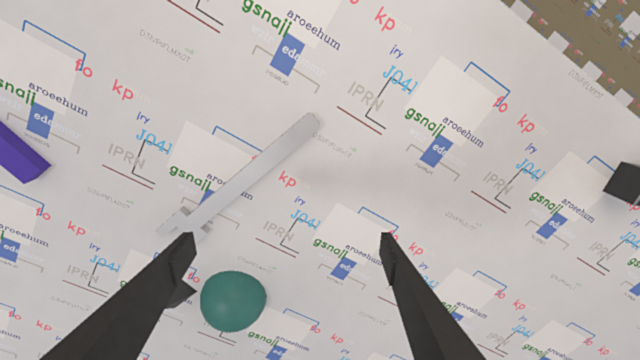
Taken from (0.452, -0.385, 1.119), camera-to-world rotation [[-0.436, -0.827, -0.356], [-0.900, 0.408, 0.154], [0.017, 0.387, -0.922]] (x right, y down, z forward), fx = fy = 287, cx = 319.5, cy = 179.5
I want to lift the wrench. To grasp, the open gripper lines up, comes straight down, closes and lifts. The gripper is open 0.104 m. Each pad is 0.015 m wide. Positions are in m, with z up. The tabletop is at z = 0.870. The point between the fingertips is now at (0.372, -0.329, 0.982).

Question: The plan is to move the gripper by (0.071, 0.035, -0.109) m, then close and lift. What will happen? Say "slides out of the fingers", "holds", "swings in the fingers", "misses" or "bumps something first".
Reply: bumps something first

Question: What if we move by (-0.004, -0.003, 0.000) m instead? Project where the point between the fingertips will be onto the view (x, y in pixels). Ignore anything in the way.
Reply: (295, 245)

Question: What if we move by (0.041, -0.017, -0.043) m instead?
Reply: (287, 146)
